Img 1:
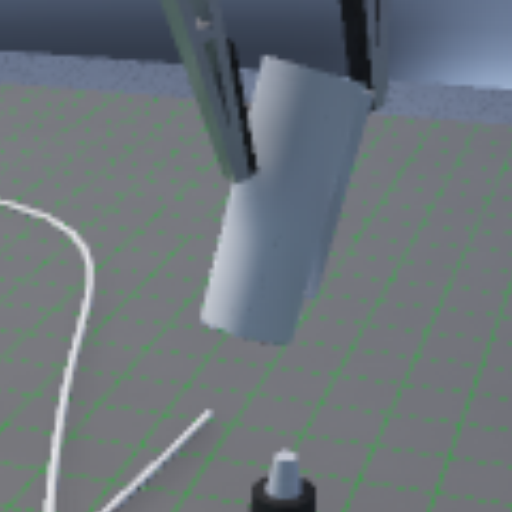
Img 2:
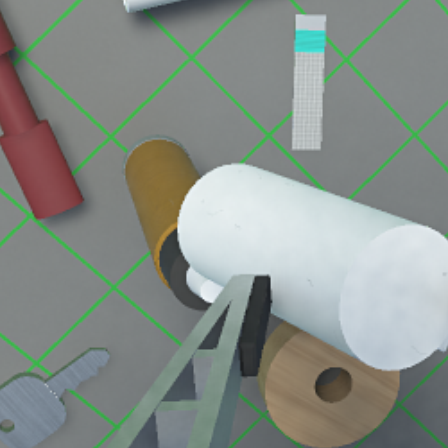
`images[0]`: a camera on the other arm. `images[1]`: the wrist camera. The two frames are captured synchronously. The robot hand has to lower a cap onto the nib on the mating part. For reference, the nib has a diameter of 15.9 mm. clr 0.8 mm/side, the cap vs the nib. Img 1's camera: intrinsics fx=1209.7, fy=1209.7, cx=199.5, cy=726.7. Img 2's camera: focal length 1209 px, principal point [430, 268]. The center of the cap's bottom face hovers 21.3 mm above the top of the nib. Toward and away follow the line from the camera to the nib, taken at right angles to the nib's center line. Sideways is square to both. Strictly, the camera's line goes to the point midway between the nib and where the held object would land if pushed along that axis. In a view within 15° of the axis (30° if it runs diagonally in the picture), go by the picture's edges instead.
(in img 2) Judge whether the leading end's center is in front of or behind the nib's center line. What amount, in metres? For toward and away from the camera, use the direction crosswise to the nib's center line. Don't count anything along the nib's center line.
in front, 0.0175 m

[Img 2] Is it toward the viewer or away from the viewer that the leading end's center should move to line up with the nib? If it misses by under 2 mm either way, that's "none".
away

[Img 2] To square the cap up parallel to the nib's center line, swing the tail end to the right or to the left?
left

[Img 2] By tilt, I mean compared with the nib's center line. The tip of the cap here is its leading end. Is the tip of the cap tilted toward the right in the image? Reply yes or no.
no

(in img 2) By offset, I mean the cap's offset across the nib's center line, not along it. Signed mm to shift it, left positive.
8.8 mm

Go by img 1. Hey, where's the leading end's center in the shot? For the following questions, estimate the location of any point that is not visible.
[246, 329]

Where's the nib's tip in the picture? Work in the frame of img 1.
[285, 456]

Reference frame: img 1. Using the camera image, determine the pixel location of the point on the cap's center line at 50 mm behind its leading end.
[312, 79]

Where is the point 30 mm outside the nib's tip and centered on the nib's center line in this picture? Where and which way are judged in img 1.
[292, 322]

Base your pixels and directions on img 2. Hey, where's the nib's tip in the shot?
[212, 290]

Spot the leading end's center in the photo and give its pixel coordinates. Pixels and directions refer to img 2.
[233, 223]

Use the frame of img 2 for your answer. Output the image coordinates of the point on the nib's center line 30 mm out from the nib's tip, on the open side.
[238, 348]

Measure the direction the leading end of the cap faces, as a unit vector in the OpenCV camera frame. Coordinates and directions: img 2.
[-0.58, -0.23, 0.78]

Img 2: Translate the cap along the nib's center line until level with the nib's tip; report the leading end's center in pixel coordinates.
[214, 192]

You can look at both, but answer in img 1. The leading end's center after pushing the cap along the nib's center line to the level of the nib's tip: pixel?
[244, 419]
